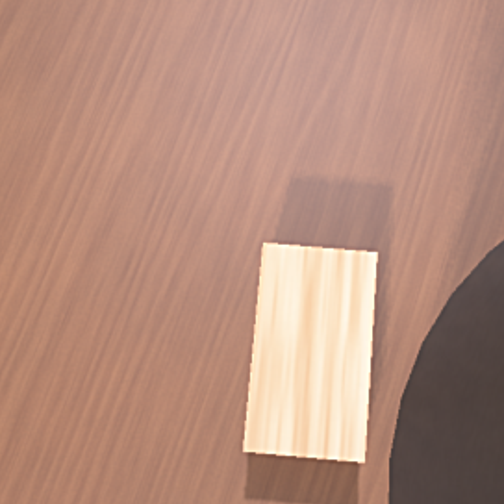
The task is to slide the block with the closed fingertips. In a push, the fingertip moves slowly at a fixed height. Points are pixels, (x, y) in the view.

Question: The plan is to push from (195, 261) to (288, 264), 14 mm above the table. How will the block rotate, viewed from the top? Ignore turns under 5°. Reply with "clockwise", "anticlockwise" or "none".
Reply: clockwise
